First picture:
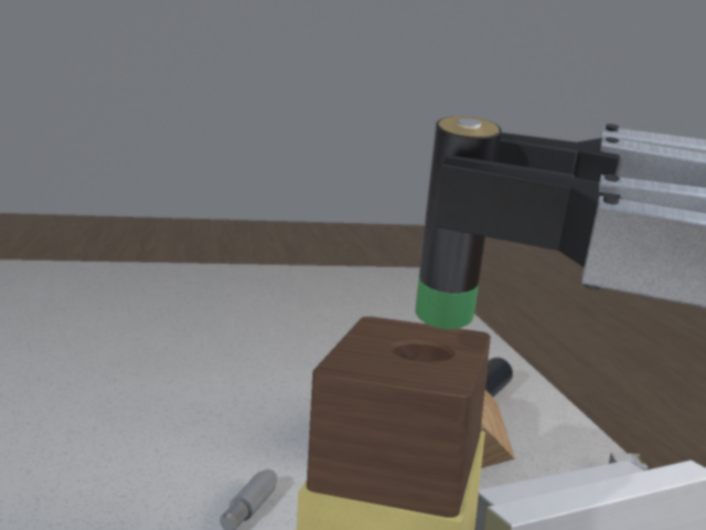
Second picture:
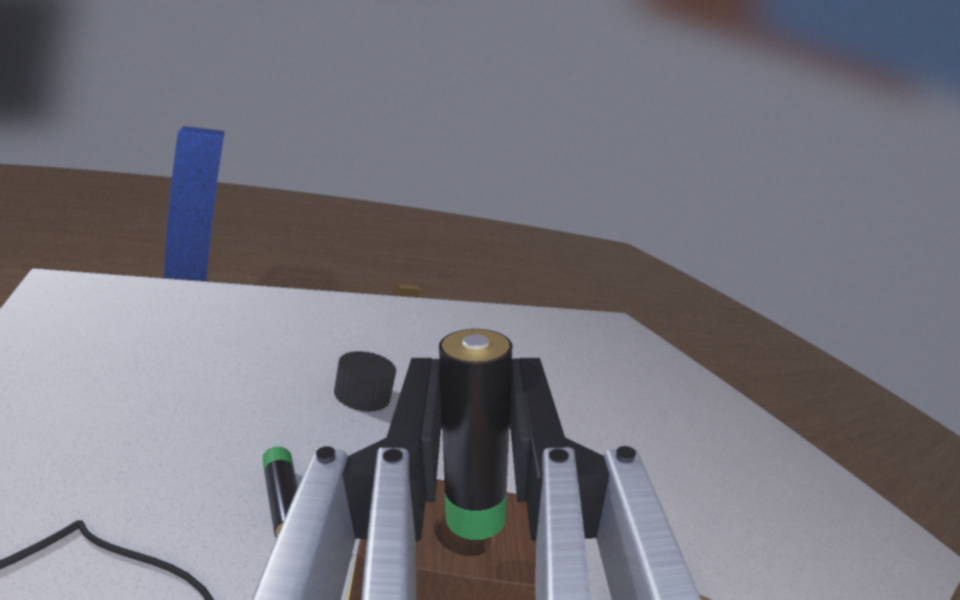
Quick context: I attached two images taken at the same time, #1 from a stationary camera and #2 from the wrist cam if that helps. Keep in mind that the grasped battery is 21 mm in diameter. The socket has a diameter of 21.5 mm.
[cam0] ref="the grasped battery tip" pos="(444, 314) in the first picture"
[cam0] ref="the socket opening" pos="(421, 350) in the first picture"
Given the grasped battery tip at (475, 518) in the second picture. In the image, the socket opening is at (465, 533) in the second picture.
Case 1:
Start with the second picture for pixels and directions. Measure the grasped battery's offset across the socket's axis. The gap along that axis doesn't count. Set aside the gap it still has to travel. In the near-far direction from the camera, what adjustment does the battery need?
Move it farther from the camera.

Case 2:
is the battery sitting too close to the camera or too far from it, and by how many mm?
too close to the camera, 6.5 mm

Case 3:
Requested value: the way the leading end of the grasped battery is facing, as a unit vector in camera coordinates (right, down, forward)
[0.00, 0.92, 0.39]

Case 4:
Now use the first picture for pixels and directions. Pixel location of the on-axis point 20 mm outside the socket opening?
(426, 297)

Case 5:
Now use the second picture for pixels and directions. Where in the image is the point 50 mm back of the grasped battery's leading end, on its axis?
(475, 402)

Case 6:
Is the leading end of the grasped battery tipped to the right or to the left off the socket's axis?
right

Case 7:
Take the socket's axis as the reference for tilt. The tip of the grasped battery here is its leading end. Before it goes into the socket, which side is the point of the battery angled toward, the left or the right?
It's angled toward the right.

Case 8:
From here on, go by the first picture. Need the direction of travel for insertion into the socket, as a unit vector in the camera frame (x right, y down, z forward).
[-0.06, 0.97, 0.23]

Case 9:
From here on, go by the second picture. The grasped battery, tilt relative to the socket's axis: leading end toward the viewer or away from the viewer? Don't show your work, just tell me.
away

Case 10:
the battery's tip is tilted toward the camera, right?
no

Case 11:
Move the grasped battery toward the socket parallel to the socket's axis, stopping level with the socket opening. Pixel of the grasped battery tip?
(466, 545)

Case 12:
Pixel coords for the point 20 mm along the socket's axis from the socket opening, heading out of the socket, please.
(478, 495)

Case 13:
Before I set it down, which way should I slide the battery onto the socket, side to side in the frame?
Left

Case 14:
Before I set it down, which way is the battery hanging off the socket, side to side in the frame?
Right

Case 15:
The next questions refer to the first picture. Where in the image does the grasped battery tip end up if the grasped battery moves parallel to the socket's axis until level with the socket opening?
(440, 352)

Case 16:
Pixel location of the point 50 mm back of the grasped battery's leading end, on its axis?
(461, 184)

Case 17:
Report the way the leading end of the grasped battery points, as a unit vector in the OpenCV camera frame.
[-0.06, 0.88, 0.47]
